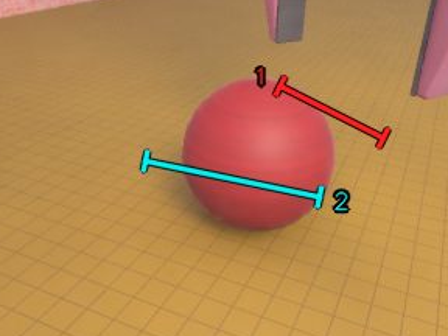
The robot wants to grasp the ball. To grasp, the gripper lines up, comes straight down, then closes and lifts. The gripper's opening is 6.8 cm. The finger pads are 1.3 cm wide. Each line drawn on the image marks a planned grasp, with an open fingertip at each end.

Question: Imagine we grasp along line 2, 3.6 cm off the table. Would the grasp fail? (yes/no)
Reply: yes
